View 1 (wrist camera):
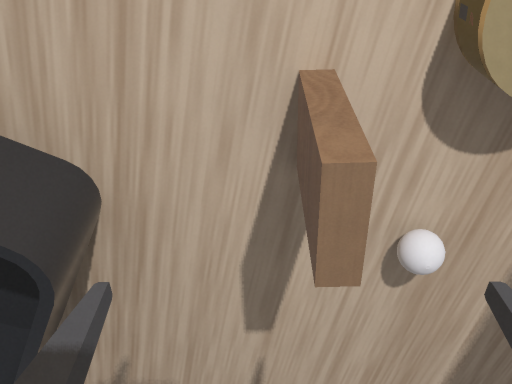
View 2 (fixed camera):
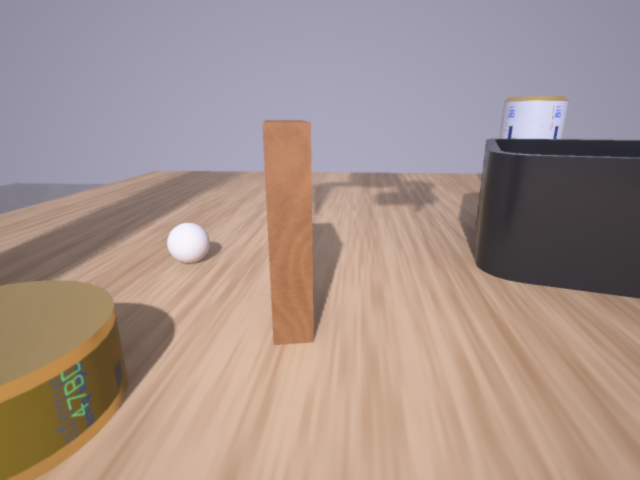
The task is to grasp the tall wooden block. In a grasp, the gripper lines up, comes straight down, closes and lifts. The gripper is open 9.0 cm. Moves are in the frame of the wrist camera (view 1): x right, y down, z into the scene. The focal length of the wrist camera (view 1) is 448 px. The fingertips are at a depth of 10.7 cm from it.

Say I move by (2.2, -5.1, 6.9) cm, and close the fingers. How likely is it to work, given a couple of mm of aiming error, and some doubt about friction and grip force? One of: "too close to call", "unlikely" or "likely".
too close to call

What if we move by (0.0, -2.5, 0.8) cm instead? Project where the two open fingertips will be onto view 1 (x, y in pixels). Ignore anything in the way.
(120, 185) and (470, 185)

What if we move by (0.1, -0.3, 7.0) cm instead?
(171, 242) and (398, 242)

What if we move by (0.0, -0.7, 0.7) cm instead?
(120, 256) and (471, 255)

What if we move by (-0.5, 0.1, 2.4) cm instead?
(119, 273) and (426, 273)

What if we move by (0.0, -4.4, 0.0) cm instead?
(111, 104) and (486, 104)

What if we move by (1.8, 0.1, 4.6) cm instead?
(208, 264) and (472, 263)
